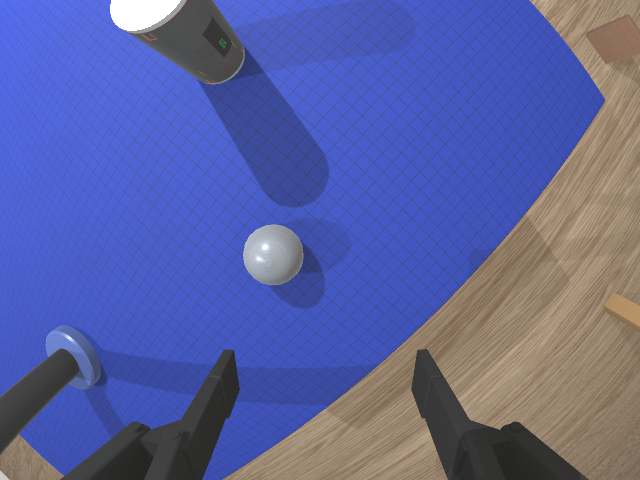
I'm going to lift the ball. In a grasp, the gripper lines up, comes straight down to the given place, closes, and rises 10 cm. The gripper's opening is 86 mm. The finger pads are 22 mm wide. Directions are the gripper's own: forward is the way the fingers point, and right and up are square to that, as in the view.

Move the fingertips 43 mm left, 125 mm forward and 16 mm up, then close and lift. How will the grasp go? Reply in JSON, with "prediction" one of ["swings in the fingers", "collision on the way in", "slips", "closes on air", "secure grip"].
{"prediction": "secure grip"}

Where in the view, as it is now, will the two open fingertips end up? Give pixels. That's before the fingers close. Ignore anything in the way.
(224, 266) and (326, 266)

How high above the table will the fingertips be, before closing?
31 mm

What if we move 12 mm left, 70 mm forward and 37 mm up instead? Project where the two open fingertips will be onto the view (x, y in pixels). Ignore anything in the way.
(241, 259) and (374, 259)

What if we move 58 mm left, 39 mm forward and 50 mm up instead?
(154, 251) and (298, 251)
